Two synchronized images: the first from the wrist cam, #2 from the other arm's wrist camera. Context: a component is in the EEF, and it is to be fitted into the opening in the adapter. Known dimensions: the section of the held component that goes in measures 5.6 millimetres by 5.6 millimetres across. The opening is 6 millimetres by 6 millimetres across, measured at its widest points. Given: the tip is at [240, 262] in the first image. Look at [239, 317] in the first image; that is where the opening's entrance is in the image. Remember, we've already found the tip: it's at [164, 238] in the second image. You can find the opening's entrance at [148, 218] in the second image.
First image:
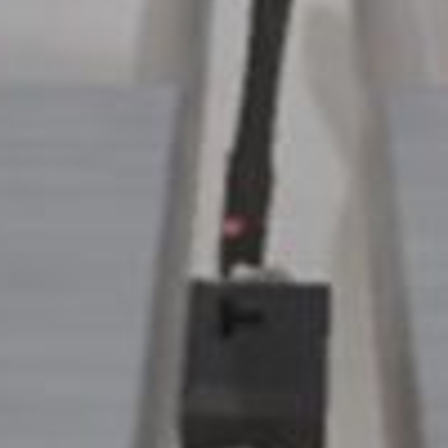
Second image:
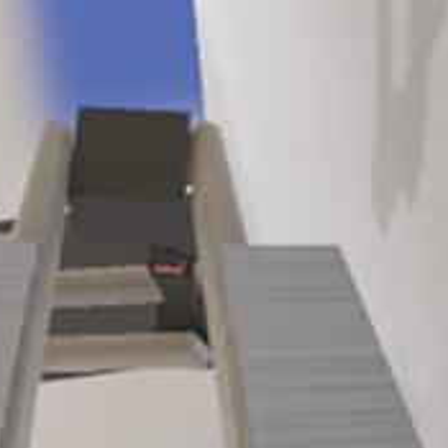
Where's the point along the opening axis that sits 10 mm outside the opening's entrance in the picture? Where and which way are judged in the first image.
[238, 272]
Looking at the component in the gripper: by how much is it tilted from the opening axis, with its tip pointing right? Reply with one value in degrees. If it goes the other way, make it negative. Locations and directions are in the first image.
-5
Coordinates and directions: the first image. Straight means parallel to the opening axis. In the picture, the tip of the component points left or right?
left
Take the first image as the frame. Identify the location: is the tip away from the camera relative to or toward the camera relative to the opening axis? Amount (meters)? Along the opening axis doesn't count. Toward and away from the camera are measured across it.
0.0029 m away
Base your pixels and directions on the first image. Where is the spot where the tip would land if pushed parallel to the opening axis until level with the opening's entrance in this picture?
[241, 298]
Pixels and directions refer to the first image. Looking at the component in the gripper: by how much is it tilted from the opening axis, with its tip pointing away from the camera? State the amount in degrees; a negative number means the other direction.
-4
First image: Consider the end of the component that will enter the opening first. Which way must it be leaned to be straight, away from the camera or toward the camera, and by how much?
Away from the camera, 4°
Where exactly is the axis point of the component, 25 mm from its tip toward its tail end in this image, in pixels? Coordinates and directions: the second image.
[176, 282]
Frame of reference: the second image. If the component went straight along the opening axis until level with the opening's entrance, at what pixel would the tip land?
[163, 218]
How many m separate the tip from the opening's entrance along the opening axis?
0.0080 m
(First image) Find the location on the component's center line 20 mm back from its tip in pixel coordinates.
[253, 152]
